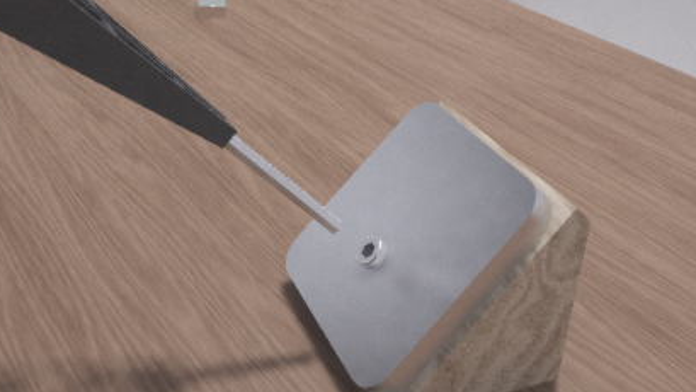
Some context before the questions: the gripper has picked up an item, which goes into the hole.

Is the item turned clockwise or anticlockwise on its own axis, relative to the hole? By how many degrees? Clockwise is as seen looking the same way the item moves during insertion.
Unclear from this view: probably between 21 degrees clockwise and 18 degrees anticlockwise. A closer look or another angle would help.
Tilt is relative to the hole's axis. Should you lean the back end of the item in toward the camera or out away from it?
toward
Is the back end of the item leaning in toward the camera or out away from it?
away
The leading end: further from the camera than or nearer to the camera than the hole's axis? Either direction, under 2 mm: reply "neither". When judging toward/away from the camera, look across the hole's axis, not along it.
neither
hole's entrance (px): (368, 250)
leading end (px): (337, 228)
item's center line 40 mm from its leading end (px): (238, 149)
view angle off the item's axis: 65 degrees
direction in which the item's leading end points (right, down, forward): [0.66, 0.63, 0.41]
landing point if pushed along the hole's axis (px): (366, 248)
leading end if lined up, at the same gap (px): (339, 230)
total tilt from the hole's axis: 13 degrees
